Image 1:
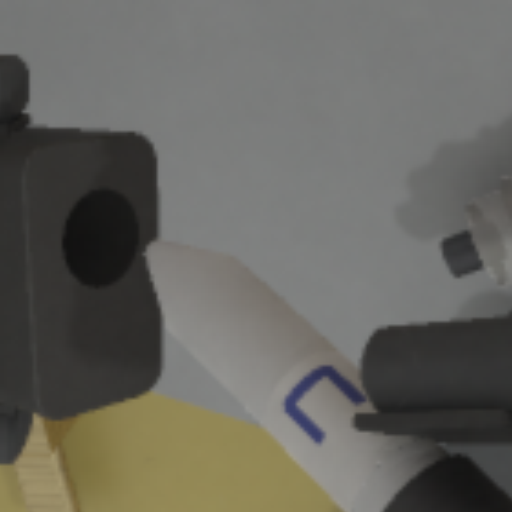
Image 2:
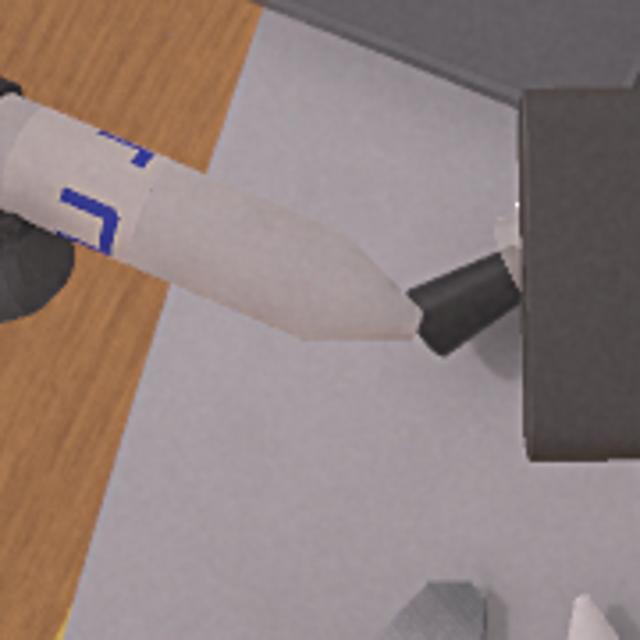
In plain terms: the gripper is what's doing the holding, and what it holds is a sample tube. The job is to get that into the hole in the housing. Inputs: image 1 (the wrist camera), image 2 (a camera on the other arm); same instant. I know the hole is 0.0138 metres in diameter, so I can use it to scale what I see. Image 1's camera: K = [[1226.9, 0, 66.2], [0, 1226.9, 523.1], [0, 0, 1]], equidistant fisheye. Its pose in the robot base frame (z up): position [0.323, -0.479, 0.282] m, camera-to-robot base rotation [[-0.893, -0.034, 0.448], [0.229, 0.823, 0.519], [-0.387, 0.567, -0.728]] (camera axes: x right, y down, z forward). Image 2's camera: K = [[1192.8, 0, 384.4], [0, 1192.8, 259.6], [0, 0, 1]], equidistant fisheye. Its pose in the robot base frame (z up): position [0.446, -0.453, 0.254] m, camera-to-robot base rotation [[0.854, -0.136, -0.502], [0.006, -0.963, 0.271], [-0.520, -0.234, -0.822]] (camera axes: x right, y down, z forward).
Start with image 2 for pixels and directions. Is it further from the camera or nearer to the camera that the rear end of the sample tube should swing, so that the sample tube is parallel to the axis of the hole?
further
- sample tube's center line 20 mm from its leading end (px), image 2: (247, 254)
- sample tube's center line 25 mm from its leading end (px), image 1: (273, 361)
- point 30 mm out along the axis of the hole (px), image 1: (266, 267)
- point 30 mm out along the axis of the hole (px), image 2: (251, 328)
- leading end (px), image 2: (417, 326)

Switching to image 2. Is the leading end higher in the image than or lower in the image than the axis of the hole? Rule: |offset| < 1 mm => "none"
none

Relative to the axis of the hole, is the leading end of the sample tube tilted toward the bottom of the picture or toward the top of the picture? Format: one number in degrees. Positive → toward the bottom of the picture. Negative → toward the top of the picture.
+24
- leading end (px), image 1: (155, 249)
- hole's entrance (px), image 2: (524, 324)
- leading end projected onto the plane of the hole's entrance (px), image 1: (97, 239)
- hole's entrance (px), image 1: (101, 238)
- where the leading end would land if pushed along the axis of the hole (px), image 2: (524, 324)
